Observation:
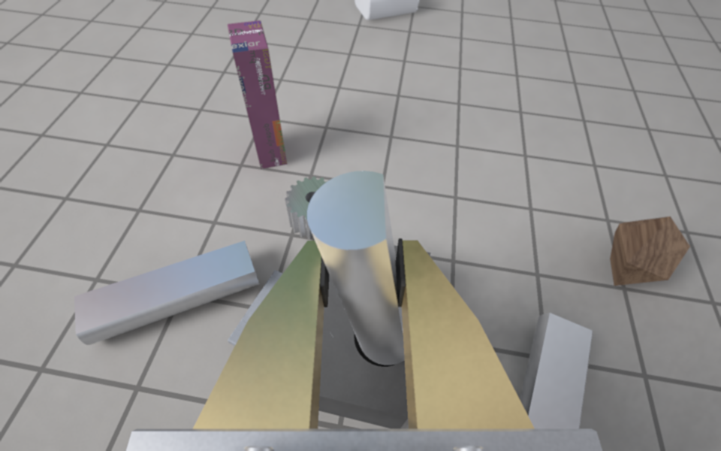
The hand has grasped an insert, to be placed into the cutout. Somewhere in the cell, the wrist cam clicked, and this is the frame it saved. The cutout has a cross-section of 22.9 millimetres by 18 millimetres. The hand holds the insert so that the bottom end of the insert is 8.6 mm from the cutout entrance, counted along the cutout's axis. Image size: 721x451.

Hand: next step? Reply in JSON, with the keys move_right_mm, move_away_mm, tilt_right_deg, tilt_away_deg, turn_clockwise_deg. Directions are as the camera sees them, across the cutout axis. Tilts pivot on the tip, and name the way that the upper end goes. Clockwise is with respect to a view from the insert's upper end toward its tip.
{"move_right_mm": -1.7, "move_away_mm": 1.7, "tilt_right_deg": 11, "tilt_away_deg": 1, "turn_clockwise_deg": 12}
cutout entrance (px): (383, 336)
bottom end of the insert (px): (388, 334)
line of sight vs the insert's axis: 22°
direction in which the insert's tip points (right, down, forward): [0.15, 0.60, 0.79]
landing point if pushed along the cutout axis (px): (386, 342)
